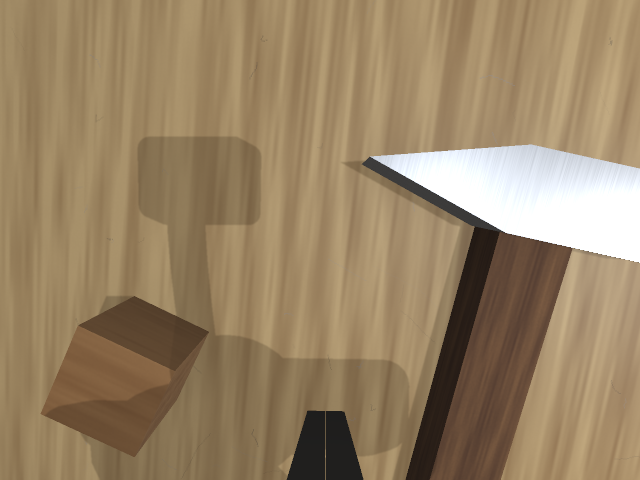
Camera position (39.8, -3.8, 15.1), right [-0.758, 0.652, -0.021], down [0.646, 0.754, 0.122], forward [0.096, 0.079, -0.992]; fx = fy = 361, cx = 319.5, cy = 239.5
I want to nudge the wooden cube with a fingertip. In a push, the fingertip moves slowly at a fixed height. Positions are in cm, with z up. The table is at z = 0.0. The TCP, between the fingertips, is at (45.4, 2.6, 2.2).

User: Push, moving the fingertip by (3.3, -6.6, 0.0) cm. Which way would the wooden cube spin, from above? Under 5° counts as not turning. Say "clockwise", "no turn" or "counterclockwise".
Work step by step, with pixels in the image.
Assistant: The push goes from (325, 418) to (145, 346).
In the image, it goes mostly left.
The center of mass is at (134, 368). Projected to the push's height, it's at (129, 372).
The push's line passes above the center of mass.
Pushing left, above the center of mass, turns it counterclockwise.
Answer: counterclockwise
